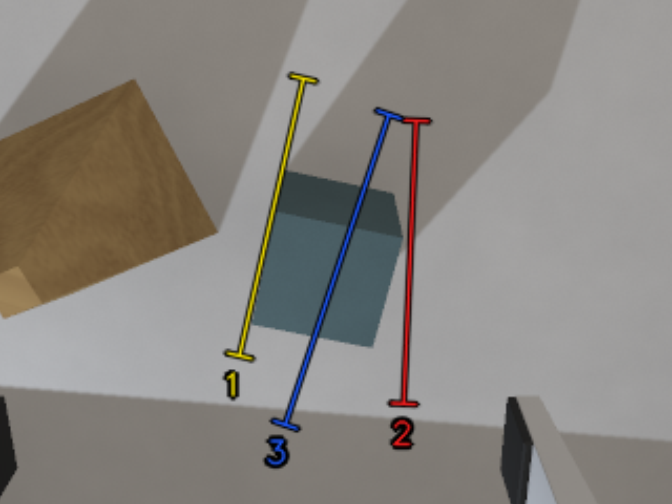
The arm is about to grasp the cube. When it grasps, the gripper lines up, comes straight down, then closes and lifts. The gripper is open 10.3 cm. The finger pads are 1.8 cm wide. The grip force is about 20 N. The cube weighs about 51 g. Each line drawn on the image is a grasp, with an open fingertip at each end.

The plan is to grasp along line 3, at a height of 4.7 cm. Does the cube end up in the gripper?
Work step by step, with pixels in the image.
Open fingertips: (285, 424) and (389, 114)
Way in: clear.
Between the pads: nothing. They close 0.9 cm short of it.
Answer: No.
